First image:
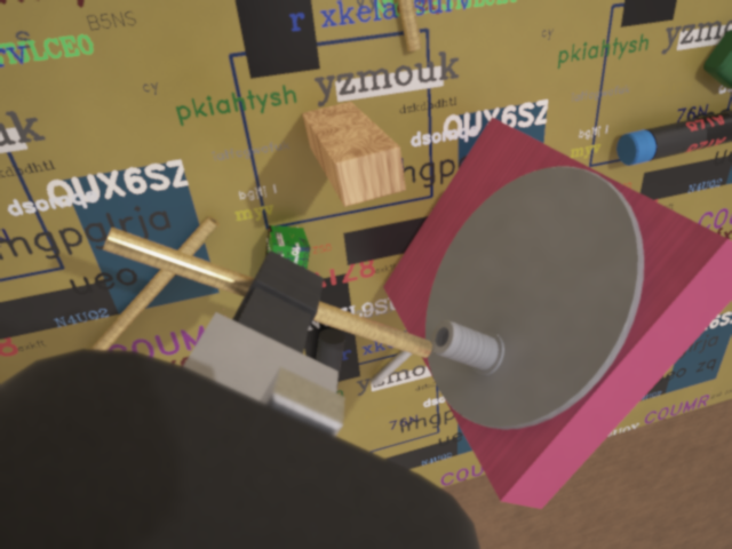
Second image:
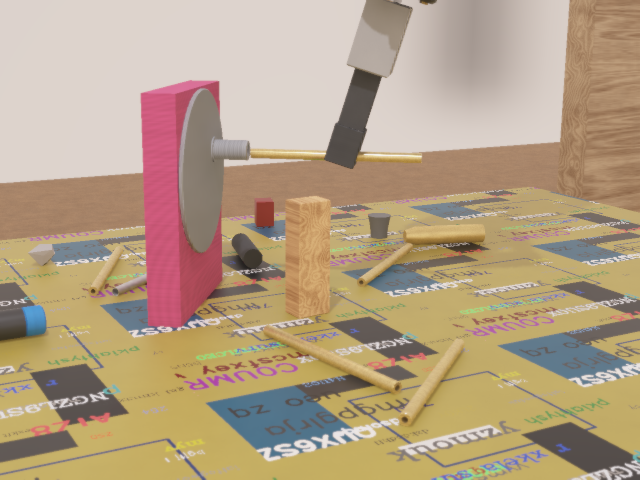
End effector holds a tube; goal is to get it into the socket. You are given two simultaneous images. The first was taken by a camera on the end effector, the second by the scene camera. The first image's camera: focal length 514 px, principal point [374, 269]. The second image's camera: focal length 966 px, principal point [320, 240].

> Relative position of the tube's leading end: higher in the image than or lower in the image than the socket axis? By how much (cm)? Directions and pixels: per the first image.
0.66 cm lower

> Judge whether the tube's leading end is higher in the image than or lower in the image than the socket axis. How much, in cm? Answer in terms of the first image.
0.66 cm lower
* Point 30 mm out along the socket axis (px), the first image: [380, 314]
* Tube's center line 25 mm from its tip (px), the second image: [285, 154]
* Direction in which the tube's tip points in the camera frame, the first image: [0.82, 0.34, 0.46]
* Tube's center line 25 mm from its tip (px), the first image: [376, 331]
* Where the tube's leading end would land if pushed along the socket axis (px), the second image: [251, 153]
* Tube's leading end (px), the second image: [251, 153]
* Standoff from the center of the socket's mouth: 0.02 cm

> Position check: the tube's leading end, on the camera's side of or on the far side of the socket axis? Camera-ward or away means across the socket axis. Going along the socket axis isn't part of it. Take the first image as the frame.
Far side

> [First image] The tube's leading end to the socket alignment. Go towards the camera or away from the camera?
Towards
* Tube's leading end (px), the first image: [426, 349]
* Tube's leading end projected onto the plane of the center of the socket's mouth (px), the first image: [426, 349]
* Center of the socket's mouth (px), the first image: [442, 337]
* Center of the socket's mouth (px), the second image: [248, 150]
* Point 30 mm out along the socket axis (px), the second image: [289, 151]
